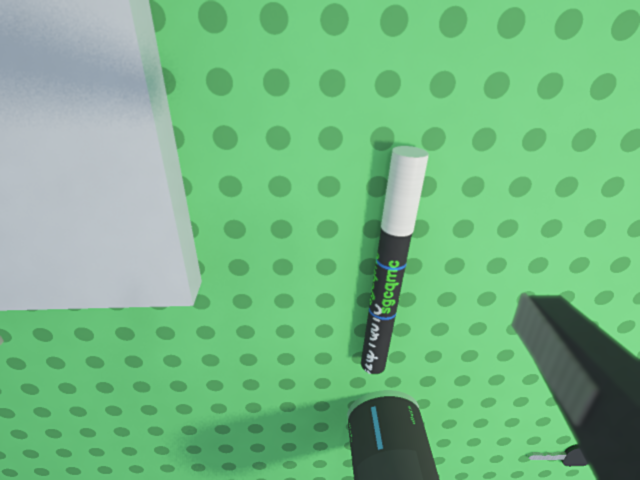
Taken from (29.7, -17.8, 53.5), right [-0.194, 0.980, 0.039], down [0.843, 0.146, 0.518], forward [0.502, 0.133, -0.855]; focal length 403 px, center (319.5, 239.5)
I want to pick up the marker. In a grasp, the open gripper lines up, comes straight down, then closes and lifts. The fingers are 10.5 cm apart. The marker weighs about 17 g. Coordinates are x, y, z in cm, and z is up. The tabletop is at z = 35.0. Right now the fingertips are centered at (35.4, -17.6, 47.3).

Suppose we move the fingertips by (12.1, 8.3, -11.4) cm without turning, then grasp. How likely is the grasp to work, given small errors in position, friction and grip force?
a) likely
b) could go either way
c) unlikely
b
